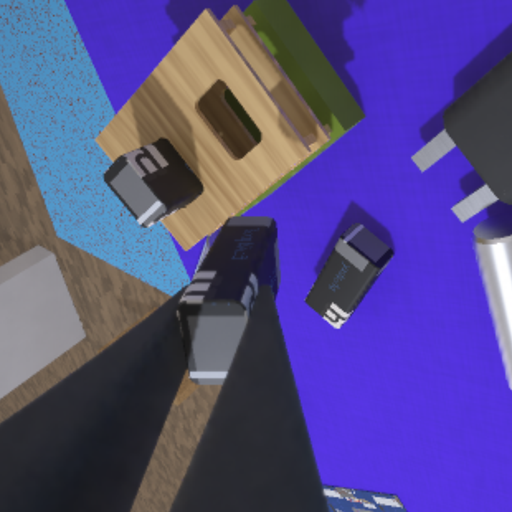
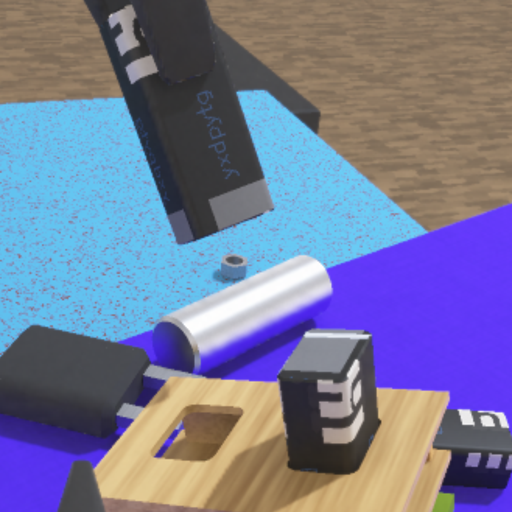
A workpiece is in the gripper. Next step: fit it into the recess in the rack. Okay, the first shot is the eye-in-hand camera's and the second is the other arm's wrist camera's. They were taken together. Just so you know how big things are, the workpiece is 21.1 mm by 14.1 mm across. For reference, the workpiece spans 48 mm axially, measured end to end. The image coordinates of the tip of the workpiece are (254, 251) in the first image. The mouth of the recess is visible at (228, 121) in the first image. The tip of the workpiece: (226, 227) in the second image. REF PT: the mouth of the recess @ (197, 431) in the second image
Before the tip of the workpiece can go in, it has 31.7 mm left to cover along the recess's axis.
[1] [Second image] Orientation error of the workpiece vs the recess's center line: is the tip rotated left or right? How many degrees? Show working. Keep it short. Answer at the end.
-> Tip at (226, 227)
30 mm back along its center line: (179, 93)
If it were straight, that would be at (203, 88)
The difference has a component of 24.0 px left
At about 4.69 px/mm, that's 24.0 / 4.69 = 5.1 mm
Its back end leans asin(5.1 / 30) = 10° that way, so its tip points right
=> 10° right

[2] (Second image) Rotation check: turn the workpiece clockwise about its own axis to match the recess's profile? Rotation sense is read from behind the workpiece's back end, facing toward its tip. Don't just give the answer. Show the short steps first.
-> Across its tip, its midline runs from (187, 243) to (263, 213)
Matched to the recess, that would run from (207, 236) to (244, 219)
So it's rolled about 38° clockwise
=> no

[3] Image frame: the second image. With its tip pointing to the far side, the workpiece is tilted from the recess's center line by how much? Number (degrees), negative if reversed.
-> -18

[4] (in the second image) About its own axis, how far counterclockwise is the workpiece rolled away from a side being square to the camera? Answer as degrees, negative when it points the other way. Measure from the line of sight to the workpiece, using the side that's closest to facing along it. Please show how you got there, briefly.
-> Across its tip, its midline runs from (187, 243) to (263, 213)
Square to the camera, that would run from (184, 243) to (268, 212)
So it's rolled about 25° counterclockwise
=> 25

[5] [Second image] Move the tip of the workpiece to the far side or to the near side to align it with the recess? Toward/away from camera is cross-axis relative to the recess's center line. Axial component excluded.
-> near side

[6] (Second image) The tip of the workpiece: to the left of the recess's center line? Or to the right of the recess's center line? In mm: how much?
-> 14.4 mm right

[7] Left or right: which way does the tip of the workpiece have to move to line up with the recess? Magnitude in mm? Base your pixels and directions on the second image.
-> 14.4 mm left
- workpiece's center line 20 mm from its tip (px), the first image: (240, 284)
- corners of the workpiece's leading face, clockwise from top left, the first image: (226, 217), (274, 217), (280, 284), (234, 284)
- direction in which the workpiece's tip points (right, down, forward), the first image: [0.00, -0.50, 0.87]
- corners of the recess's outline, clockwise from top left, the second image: (186, 403), (247, 407), (209, 462), (145, 456)
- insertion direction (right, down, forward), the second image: [0.16, 0.80, 0.58]
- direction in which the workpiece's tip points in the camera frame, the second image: [0.34, 0.89, 0.29]
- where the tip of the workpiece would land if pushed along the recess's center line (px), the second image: (246, 352)
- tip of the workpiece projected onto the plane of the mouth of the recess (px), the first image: (303, 212)

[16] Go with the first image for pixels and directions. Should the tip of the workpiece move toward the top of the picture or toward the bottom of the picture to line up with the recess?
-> up

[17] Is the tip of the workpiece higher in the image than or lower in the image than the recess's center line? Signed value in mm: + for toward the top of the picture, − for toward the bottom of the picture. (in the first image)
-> -35.4
